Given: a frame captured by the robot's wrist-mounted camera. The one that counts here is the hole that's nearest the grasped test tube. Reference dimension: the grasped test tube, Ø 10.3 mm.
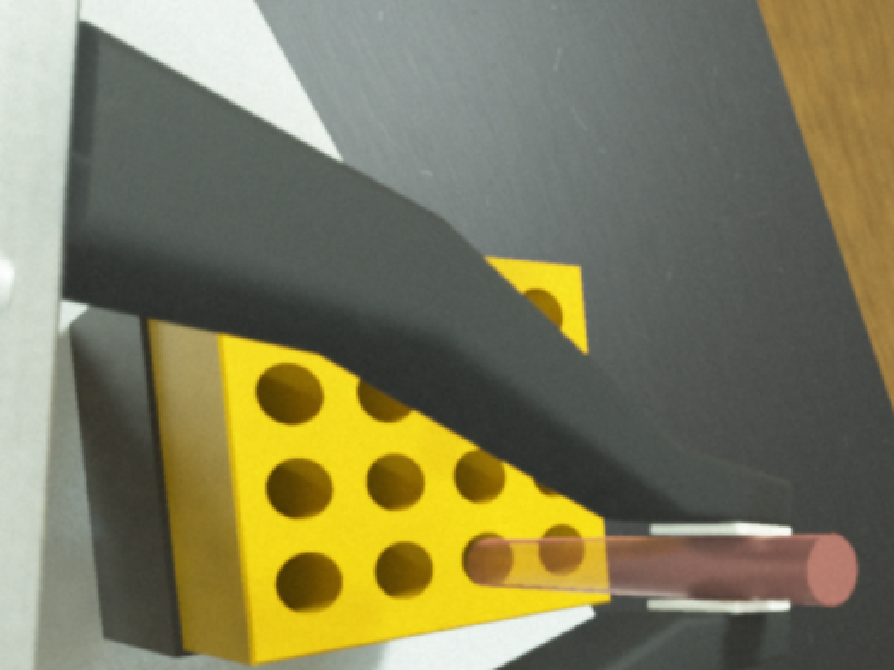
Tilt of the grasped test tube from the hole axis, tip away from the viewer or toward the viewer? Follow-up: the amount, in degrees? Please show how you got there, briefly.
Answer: If it were straight, the grasped test tube would be seen about 27° from end-on
It's seen about 27° from end-on
Its rear end leans 27 - 27 = 0°
=> 0°

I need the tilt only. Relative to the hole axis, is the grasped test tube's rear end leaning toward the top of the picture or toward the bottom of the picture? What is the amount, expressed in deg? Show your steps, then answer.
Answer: Tip at [487, 563]
50 mm back along its center line: [619, 565]
If it were straight, that would be at [618, 564]
The difference has a component of 0.8 px toward the bottom of the picture
At about 5.52 px/mm, that's 0.8 / 5.52 = 0.1 mm
Its rear end leans asin(0.1 / 50) = 0° that way
=> 0°

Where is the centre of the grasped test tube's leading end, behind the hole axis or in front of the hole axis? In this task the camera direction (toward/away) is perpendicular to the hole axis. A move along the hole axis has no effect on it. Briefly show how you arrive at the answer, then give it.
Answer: Tip at [487, 563], hole at [404, 570]
Gap along the axis ≈ 40.0 mm
Pushed straight in, it lands at [409, 562]
Its miss has a component of 4.0 px away from the viewer
Scale that way ≈ 4.15 px/mm
Offset = 4.0 / 4.15 = 1.0 mm
=> behind

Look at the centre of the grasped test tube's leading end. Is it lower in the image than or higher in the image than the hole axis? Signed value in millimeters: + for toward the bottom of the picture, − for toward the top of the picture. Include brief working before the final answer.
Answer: Tip at [487, 563], hole at [404, 570]
Gap along the axis ≈ 40.0 mm
Pushed straight in, it lands at [409, 562]
Its miss has a component of 8.6 px toward the top of the picture
Scale that way ≈ 4.13 px/mm
Offset = 8.6 / 4.13 = 2.1 mm
=> -2.1
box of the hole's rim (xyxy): [374, 541, 433, 600]
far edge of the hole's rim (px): [433, 571]
